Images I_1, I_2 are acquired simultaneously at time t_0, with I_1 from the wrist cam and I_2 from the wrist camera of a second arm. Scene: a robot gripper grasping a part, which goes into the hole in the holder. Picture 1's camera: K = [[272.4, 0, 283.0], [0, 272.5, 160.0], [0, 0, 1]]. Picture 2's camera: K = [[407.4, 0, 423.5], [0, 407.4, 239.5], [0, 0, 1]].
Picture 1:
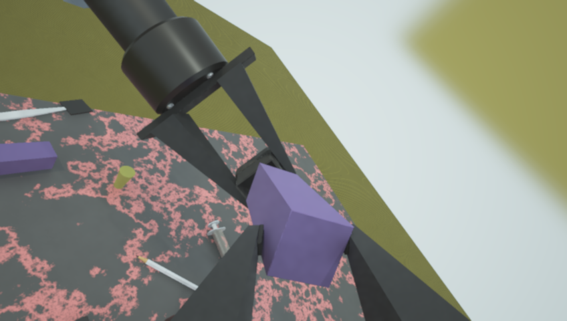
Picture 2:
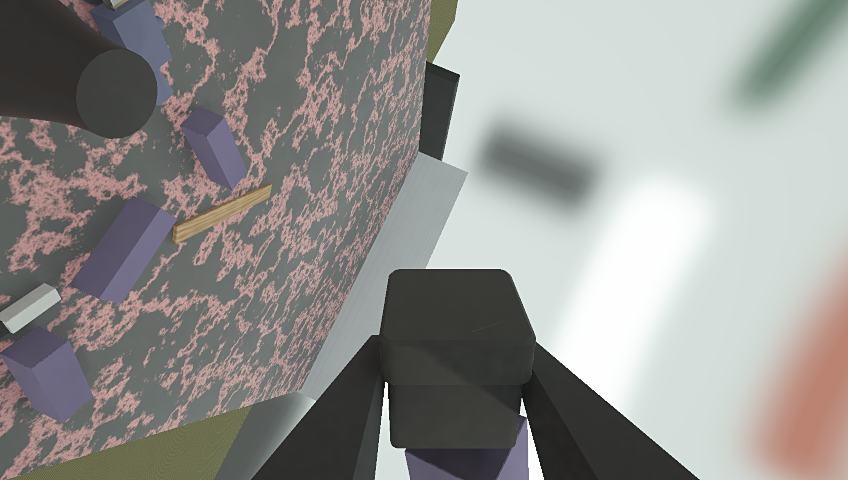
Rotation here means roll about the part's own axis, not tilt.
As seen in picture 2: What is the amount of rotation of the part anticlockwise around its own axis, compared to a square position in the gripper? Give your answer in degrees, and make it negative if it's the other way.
21.0
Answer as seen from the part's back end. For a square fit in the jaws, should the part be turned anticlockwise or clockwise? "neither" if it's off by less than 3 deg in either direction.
anticlockwise
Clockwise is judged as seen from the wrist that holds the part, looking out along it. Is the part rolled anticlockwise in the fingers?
no
